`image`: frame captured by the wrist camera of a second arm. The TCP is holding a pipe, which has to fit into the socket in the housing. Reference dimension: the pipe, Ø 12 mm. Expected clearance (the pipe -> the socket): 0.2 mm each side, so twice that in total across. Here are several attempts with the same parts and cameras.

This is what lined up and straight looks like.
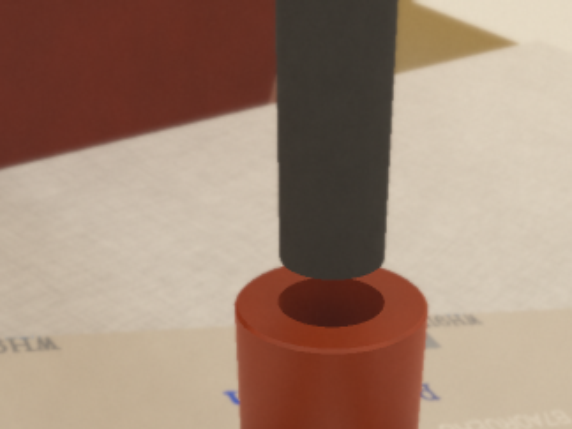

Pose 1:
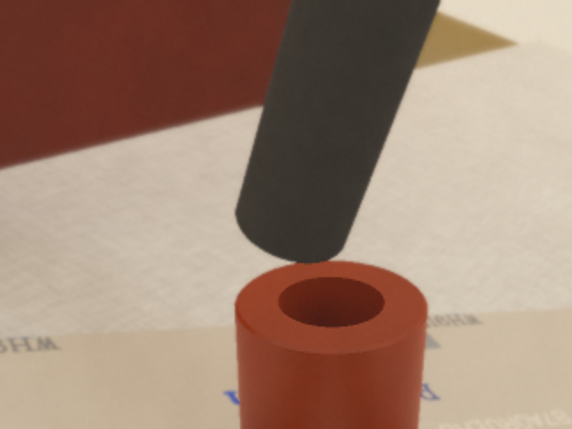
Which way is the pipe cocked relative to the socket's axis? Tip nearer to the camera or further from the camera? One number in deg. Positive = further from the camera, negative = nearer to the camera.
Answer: +15
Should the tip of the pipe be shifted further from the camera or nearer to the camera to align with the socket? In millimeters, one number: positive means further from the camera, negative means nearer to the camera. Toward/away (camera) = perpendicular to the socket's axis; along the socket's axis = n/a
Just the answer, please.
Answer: +7
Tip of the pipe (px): (291, 223)
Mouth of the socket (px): (331, 300)
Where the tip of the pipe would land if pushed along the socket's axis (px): (292, 328)
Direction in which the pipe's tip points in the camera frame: [-0.26, 0.61, 0.74]

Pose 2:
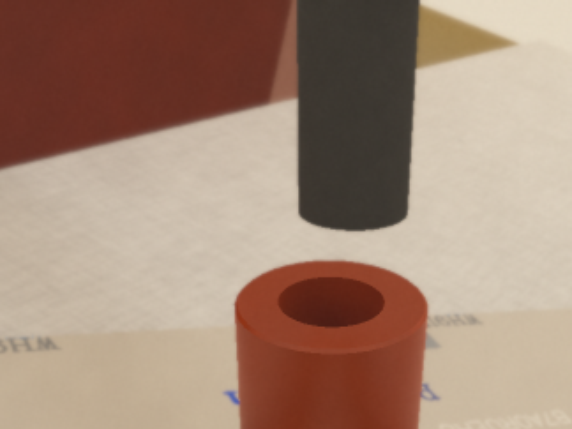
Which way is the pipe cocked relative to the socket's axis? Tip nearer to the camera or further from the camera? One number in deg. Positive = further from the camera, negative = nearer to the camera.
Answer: -3
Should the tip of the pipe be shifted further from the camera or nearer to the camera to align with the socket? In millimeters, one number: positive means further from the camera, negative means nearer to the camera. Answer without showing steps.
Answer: +1
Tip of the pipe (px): (353, 211)
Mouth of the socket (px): (331, 300)
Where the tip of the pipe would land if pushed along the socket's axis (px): (350, 304)
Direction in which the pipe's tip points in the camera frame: [0.00, 0.85, 0.53]

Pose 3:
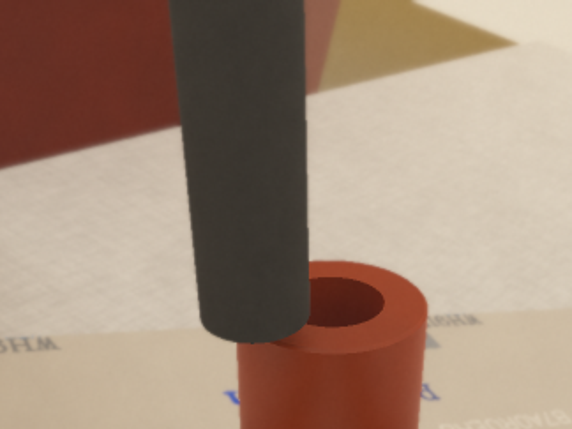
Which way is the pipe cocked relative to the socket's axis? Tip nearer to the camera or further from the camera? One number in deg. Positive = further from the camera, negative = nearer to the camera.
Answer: +3
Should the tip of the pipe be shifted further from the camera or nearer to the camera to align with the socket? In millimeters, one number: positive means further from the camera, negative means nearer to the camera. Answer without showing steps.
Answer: +7
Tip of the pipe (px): (254, 313)
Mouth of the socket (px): (331, 300)
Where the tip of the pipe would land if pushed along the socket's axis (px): (255, 332)
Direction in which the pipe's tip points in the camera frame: [0.02, 0.78, 0.62]

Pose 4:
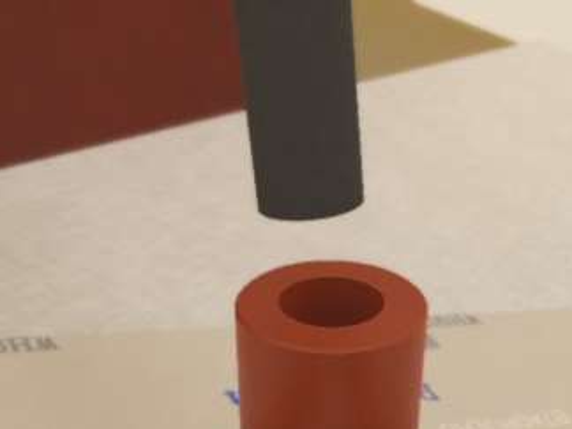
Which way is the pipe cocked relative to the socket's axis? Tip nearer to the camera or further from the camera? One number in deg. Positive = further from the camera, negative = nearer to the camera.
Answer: -5
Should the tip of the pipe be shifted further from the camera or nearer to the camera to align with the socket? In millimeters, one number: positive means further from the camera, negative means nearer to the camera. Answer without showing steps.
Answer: -2
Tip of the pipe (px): (310, 203)
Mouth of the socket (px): (331, 300)
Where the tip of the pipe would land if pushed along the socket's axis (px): (310, 291)
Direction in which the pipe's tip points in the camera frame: [0.10, 0.86, 0.50]

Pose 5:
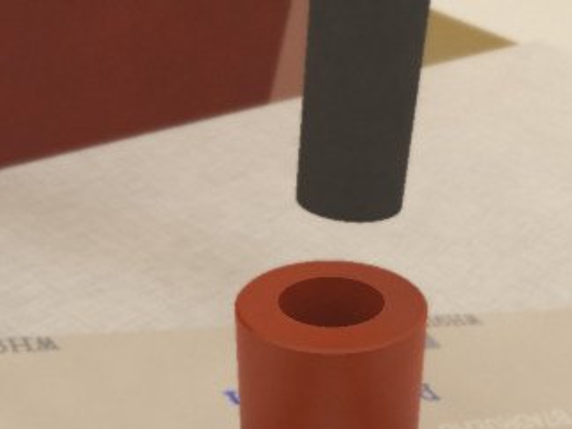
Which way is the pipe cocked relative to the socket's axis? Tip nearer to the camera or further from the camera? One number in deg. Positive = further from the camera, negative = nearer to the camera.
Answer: 0
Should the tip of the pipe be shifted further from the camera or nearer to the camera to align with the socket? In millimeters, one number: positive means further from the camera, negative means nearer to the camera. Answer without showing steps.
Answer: -2
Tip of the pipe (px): (348, 200)
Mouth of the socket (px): (331, 300)
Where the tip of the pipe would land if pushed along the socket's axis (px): (346, 292)
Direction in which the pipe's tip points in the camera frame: [-0.07, 0.81, 0.58]
